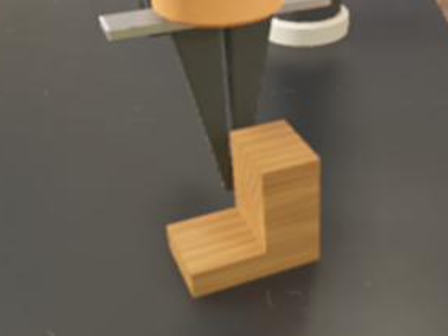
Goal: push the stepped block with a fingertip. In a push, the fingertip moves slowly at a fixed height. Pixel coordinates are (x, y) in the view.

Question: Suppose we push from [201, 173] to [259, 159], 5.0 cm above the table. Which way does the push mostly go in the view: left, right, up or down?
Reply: right

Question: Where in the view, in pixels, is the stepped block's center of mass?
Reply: [261, 209]

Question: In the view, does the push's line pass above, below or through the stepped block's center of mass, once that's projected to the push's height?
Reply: Above it

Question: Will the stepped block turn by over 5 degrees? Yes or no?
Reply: Yes
